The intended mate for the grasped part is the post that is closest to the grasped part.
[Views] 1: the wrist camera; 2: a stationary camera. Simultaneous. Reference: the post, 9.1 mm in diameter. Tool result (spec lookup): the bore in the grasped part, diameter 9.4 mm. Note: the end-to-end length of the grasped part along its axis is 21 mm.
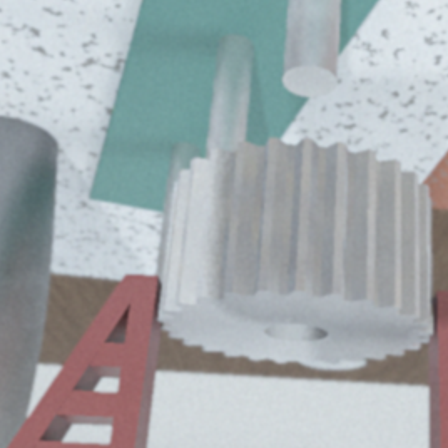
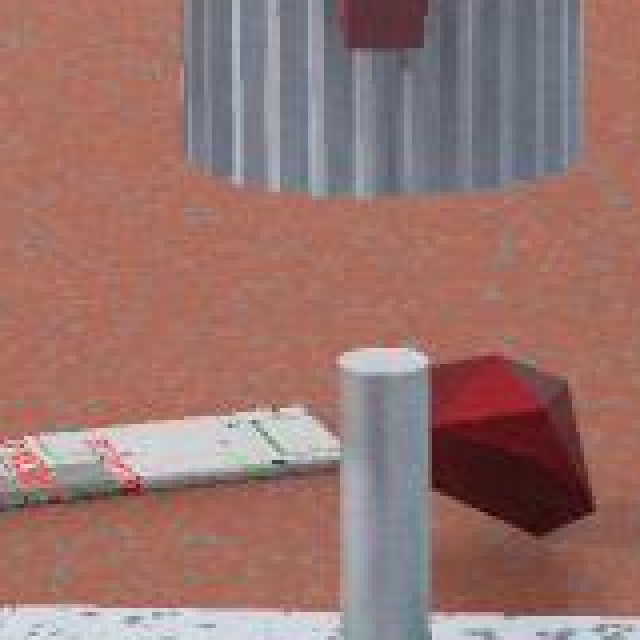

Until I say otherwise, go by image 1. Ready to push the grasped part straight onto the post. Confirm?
Yes. It's lined up and straight, so push it straight on.
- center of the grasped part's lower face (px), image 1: (303, 200)
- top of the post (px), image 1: (309, 81)
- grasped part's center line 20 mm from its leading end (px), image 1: (296, 324)
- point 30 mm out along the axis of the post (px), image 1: (300, 248)
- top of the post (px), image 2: (383, 360)
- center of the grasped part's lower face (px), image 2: (382, 148)
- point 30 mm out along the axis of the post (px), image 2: (380, 68)
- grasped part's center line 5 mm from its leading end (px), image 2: (381, 99)
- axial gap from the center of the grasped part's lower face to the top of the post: 21.9 mm
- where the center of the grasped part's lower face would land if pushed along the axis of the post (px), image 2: (383, 360)
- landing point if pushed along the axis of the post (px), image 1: (309, 82)

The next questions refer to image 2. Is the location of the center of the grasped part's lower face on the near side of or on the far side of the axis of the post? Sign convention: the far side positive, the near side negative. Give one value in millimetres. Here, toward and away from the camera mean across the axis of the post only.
0.0
